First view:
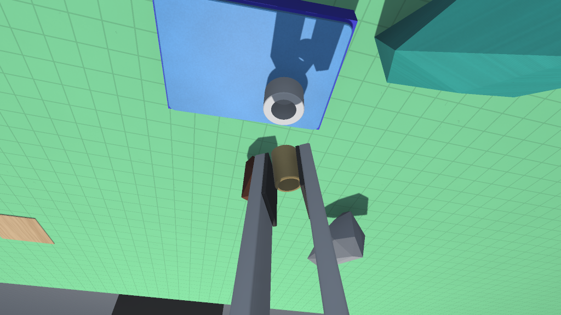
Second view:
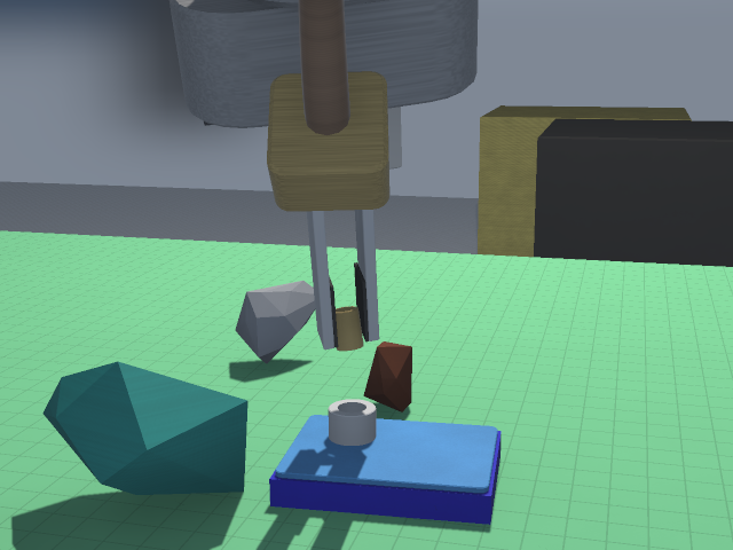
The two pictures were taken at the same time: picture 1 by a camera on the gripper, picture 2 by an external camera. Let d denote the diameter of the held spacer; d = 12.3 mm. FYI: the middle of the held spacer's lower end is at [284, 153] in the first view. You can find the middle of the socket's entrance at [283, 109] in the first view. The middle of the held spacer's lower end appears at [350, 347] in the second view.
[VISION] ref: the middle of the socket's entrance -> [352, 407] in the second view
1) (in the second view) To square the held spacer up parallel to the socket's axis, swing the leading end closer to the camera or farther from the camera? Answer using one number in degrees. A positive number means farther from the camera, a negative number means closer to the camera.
5
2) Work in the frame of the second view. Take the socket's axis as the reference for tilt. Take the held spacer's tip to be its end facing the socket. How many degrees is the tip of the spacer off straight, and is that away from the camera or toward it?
5°, toward the camera
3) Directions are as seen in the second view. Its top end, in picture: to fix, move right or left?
right
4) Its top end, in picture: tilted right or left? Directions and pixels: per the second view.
left
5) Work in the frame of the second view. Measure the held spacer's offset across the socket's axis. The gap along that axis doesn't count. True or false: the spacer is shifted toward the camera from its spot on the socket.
False
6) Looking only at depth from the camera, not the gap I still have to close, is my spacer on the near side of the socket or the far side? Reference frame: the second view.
It's on the far side.
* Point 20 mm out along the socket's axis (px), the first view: [283, 136]
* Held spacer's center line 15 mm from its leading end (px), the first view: [288, 180]
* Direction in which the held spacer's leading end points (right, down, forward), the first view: [-0.11, -0.78, 0.61]
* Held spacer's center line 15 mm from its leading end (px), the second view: [345, 314]
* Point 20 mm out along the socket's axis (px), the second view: [351, 364]
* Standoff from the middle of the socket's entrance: 27 mm
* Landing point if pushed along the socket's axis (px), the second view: [350, 403]
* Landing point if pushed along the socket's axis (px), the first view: [284, 116]
